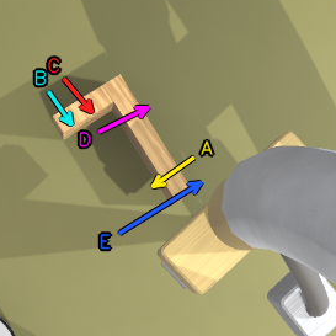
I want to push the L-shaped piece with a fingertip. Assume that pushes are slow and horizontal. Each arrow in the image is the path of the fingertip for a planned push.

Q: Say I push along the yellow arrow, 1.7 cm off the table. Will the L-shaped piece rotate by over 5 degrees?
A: Yes.
